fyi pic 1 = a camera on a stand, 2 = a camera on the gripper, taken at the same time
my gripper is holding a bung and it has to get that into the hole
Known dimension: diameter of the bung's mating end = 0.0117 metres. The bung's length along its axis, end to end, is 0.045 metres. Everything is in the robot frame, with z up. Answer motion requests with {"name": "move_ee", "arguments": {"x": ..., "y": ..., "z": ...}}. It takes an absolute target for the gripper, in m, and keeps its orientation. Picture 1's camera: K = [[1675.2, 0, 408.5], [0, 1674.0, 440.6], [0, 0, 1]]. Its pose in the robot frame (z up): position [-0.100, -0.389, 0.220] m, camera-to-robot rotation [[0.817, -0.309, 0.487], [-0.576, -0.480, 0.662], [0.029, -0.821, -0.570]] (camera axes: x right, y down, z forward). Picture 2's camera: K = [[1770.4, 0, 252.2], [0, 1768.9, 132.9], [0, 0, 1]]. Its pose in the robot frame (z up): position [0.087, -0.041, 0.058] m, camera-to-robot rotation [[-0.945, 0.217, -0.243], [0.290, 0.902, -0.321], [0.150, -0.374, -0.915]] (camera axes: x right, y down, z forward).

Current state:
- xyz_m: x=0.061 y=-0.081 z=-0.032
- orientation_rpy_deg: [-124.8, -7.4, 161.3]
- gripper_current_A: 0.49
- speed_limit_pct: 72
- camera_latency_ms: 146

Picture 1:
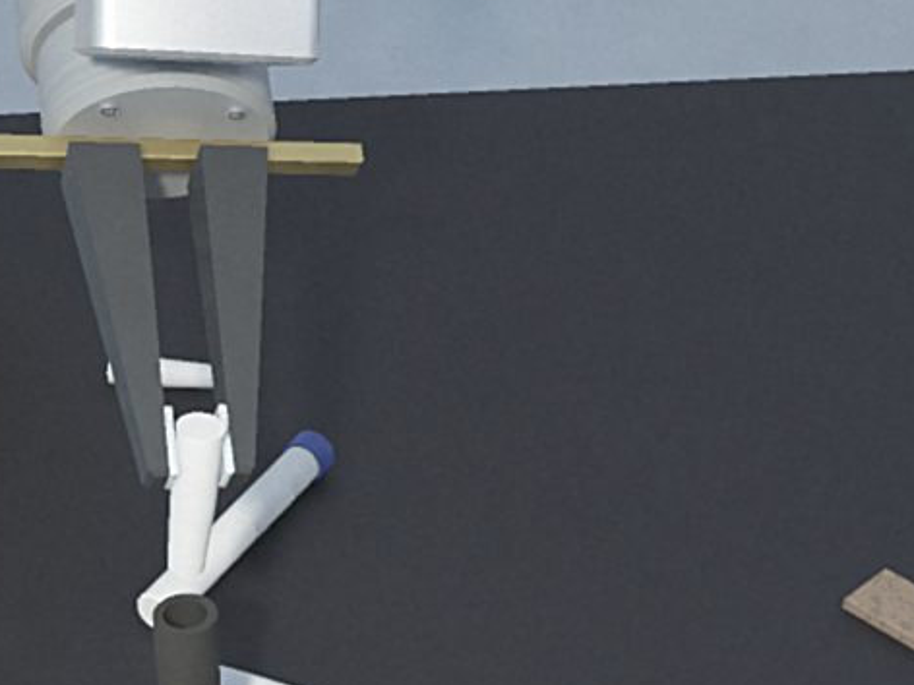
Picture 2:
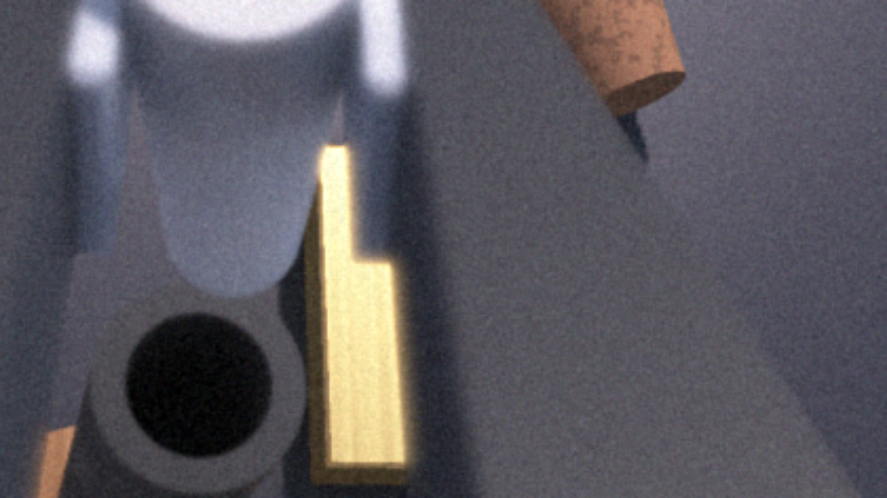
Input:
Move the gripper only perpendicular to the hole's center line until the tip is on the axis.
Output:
{"name": "move_ee", "arguments": {"x": 0.063, "y": -0.075, "z": -0.032}}
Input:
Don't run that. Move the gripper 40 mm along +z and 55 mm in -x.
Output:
{"name": "move_ee", "arguments": {"x": 0.006, "y": -0.081, "z": 0.008}}
